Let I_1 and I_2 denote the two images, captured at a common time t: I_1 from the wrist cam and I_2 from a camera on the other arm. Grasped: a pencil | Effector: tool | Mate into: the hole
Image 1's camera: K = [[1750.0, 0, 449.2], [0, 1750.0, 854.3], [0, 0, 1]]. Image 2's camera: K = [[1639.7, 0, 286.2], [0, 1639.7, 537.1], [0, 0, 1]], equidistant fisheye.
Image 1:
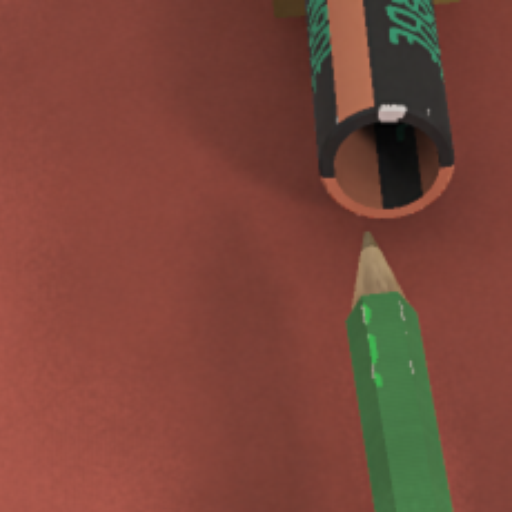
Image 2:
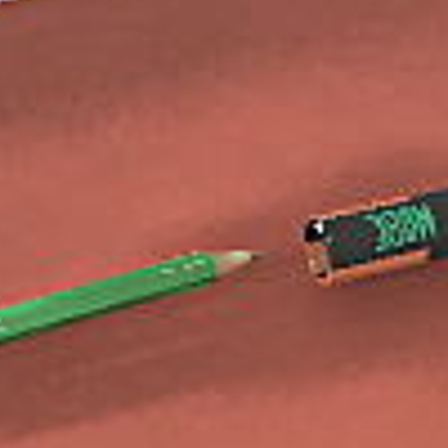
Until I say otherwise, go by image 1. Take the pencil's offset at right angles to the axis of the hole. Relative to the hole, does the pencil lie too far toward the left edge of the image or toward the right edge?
It lies too far toward the left edge.
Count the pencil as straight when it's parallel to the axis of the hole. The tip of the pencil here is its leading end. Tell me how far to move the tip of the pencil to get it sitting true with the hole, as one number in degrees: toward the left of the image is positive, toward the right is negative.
-3°
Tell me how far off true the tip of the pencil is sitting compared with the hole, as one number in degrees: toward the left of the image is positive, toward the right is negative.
3°
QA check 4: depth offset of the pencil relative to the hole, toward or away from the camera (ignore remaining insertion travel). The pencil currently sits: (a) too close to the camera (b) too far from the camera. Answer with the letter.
a
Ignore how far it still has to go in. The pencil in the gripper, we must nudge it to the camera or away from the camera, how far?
Away from the camera, 1.5 mm.
